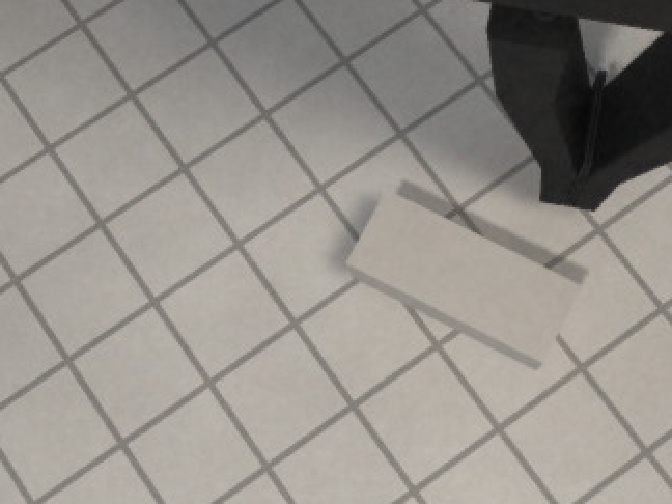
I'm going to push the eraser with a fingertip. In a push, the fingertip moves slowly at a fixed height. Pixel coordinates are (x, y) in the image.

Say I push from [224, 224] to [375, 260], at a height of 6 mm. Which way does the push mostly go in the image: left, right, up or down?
right

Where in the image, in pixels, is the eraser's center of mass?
[462, 281]

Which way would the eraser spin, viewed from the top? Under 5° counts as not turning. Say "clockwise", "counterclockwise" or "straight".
straight
